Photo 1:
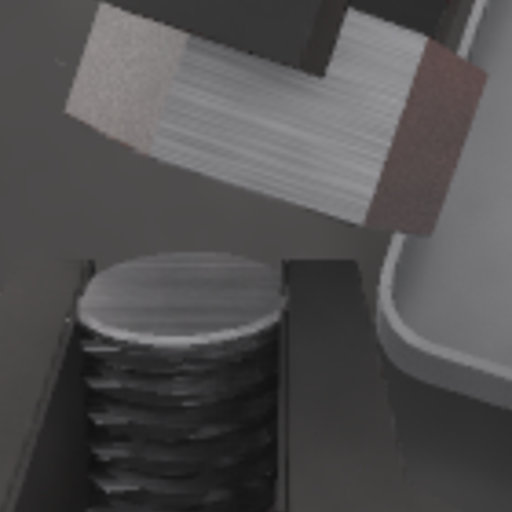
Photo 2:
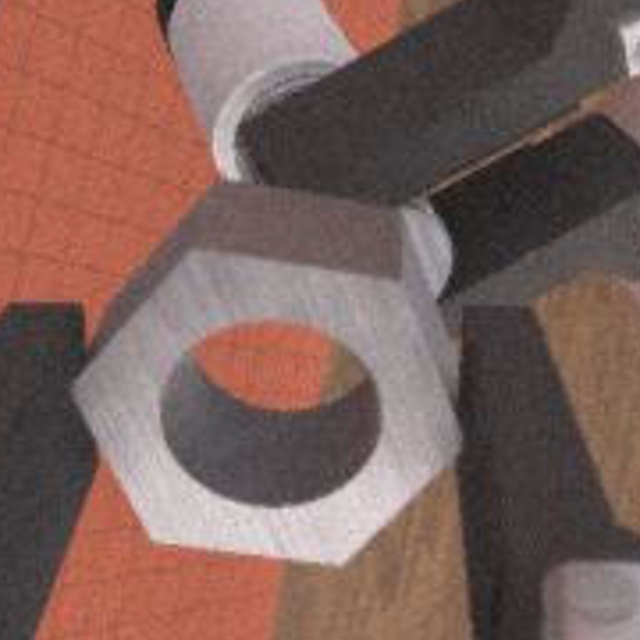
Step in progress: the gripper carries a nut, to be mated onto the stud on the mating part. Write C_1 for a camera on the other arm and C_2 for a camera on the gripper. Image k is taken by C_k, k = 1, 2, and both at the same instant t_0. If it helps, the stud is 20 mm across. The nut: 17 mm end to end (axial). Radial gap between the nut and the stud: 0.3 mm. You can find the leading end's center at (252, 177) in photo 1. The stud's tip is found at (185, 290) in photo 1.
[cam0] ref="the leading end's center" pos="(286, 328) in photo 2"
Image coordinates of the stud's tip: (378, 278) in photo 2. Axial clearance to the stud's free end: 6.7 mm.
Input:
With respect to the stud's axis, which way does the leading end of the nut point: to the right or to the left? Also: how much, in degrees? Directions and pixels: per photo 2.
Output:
right, 13 deg
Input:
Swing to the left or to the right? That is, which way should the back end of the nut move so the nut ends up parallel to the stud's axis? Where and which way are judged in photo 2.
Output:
right
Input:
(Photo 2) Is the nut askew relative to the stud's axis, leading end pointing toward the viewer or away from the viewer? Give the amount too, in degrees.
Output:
away, 19 deg
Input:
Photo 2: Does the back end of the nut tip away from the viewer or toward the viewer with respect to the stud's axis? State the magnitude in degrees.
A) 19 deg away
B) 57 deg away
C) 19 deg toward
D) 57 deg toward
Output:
C
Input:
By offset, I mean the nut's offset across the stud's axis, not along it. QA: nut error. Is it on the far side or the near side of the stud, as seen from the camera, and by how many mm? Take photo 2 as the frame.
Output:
Near side, 5.6 mm
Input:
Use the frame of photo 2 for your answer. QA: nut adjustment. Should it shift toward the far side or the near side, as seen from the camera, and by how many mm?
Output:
Far side, 5.6 mm
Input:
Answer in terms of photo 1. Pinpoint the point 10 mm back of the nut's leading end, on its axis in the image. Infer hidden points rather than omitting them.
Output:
(286, 78)
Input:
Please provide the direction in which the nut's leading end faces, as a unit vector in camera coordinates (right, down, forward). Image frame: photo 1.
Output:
[-0.33, 0.94, 0.04]
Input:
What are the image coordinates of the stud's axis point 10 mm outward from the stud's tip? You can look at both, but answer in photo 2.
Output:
(407, 334)
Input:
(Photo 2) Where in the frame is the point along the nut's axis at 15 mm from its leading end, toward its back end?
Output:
(274, 405)
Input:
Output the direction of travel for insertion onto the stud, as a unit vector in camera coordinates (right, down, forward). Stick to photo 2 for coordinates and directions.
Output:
[-0.38, -0.57, 0.73]
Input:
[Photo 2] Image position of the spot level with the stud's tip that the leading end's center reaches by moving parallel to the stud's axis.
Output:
(270, 289)
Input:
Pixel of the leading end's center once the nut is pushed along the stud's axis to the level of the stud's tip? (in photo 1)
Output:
(252, 242)
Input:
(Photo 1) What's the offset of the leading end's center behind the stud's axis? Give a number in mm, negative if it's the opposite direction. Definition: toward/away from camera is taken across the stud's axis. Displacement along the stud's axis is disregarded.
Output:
11.2
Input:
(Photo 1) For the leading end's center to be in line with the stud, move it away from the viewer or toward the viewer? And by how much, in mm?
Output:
toward, 11.2 mm
